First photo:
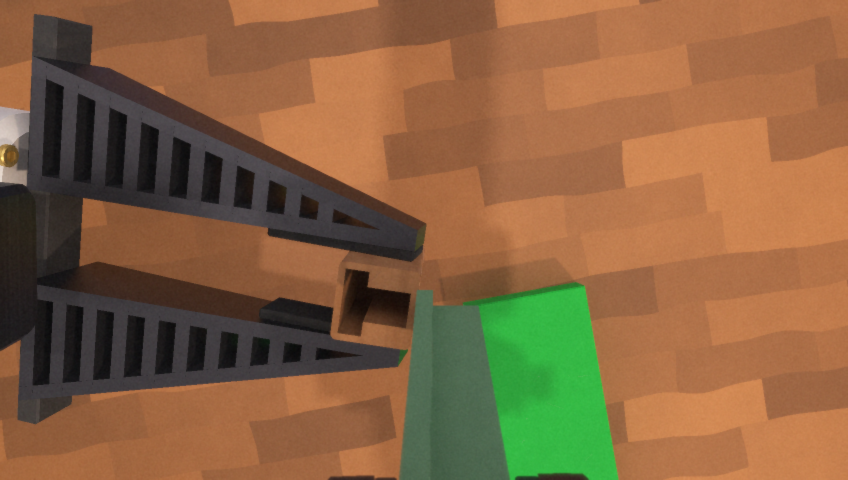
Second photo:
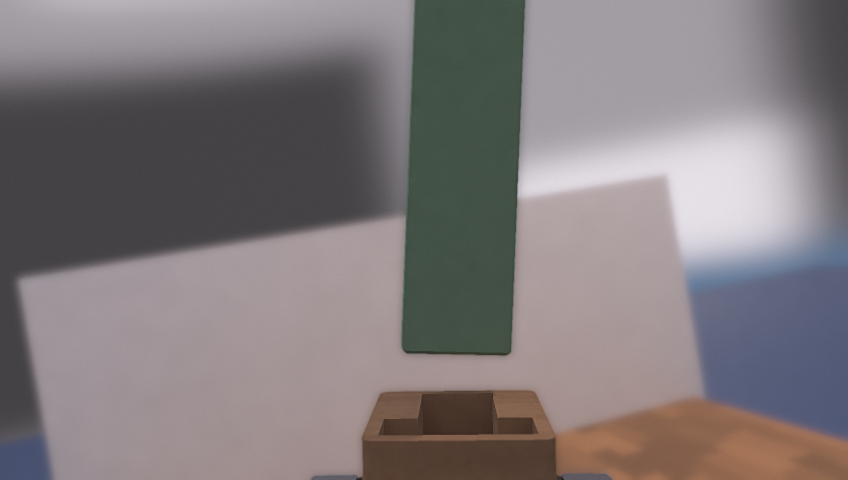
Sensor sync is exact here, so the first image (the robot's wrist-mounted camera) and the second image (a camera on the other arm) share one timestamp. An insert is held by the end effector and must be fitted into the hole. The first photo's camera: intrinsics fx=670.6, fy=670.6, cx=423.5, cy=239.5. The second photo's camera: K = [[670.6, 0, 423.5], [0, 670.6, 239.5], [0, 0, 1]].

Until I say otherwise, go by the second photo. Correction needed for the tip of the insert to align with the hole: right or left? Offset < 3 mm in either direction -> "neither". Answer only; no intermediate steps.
neither

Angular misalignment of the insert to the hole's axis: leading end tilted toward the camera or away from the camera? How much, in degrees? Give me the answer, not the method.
toward, 1.3°

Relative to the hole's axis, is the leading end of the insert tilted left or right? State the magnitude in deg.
left, 3.5°

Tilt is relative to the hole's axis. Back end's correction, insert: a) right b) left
b

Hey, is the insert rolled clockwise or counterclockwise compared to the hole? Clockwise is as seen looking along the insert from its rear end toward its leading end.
counterclockwise

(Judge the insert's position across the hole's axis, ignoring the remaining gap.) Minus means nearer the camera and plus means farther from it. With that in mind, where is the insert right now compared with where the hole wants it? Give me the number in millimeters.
+15 mm

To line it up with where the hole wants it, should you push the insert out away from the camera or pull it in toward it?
Pull in
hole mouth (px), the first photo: (374, 306)
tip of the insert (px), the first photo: (447, 318)
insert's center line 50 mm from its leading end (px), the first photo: (453, 460)
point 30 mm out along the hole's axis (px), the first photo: (354, 357)
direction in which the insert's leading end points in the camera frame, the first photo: [0.02, -0.24, 0.97]
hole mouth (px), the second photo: (457, 412)
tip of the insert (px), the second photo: (449, 346)
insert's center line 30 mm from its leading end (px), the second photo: (459, 87)
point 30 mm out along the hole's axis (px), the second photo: (450, 92)
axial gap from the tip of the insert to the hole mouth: 3 mm
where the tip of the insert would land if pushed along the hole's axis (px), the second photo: (450, 376)
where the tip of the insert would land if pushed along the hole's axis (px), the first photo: (447, 313)
